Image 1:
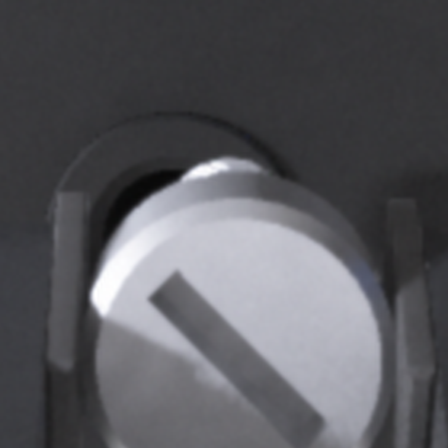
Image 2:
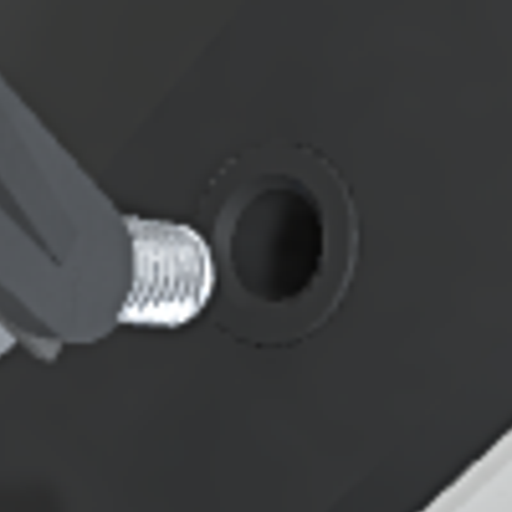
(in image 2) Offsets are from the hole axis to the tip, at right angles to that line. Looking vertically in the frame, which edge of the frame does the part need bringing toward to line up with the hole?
The top edge

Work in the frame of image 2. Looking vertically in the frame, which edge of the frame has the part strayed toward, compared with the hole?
The bottom edge

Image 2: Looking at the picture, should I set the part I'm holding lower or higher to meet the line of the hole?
higher

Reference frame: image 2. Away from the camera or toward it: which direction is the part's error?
Away from the camera.
